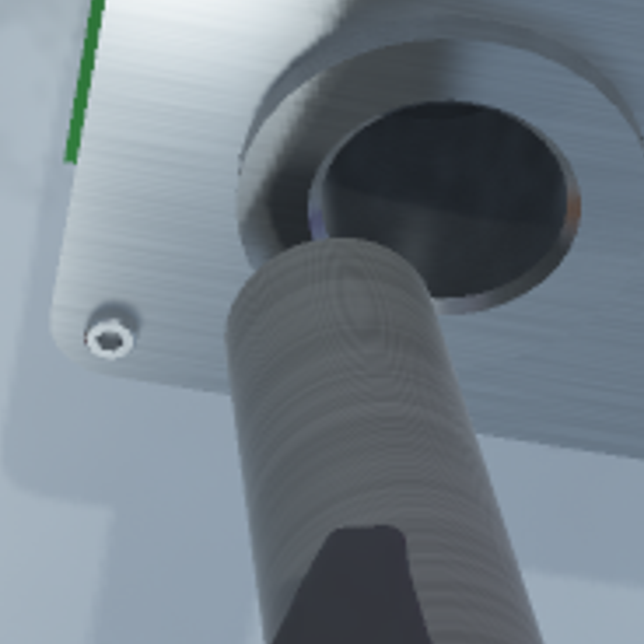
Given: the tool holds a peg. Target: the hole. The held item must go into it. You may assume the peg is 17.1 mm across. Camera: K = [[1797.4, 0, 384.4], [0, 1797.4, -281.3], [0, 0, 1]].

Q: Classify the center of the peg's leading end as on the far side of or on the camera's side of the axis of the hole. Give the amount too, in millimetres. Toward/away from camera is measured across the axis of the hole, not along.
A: 7.1 mm to the far side

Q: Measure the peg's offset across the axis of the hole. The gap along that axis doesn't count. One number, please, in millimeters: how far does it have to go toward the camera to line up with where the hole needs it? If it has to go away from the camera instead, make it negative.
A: +7.1 mm

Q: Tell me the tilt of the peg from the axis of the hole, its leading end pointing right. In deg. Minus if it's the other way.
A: -9

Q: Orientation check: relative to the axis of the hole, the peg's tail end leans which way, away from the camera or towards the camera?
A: Towards

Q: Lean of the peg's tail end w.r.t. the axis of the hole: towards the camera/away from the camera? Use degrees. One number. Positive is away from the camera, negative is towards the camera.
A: -9
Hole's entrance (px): (444, 211)
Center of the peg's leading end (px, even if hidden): (328, 322)
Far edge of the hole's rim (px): (443, 306)
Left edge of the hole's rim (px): (320, 212)
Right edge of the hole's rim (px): (568, 210)
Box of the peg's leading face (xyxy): [239, 243, 414, 398]
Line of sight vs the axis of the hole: 41°
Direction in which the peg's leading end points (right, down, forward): [-0.16, -0.27, 0.95]
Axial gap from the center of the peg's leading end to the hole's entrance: 4.9 mm
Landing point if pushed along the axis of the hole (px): (329, 279)
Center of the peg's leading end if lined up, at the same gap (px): (446, 253)
